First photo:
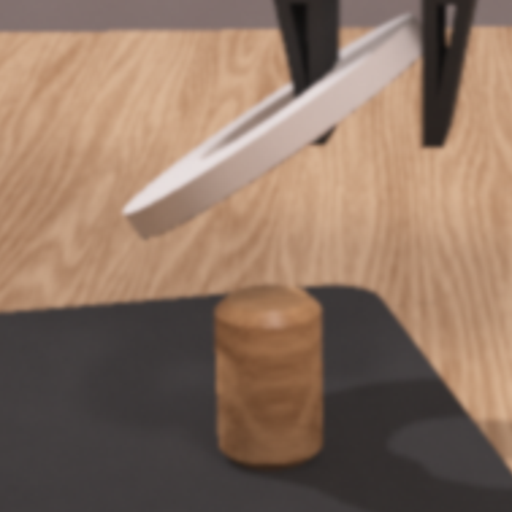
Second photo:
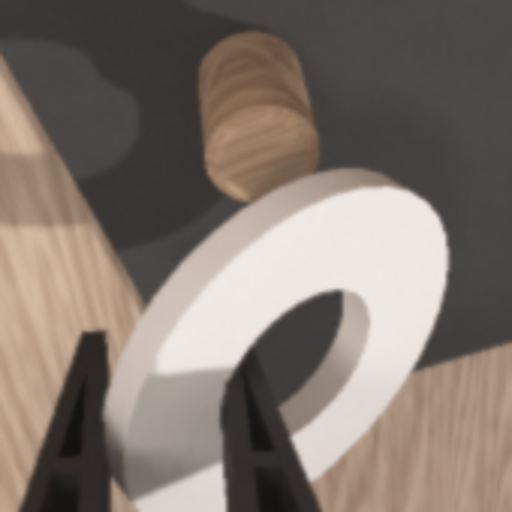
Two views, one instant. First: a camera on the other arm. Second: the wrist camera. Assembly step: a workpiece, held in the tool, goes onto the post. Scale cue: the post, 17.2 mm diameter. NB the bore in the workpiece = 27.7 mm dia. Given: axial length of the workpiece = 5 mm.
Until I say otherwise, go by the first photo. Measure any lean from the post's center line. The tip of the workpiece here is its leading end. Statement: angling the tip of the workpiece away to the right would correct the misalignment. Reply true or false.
false
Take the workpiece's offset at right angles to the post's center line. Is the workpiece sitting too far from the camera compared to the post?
Yes
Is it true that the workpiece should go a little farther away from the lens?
No
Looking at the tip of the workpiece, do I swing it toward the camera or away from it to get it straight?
Away
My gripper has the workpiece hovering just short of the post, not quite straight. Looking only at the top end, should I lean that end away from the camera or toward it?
Toward the camera.
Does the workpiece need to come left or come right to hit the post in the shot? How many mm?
Left, 3.5 mm
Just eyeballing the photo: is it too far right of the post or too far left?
It's too far right.
